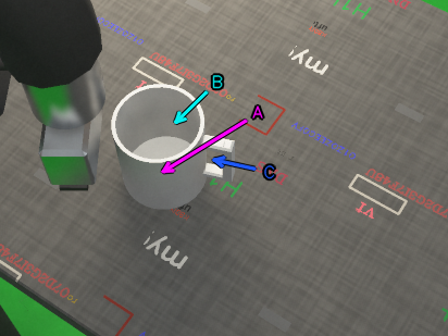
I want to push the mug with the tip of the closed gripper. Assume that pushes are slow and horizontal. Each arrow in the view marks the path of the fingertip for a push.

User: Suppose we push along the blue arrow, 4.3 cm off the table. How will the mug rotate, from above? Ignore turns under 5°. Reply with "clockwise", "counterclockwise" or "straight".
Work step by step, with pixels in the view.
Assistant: The push goes from (254, 168) to (214, 159).
In the view, it goes mostly left.
The center of mass is at (168, 153).
The push's line passes through the center of mass.
Pushing left, through the center of mass, slides it with almost no turn.
Answer: straight
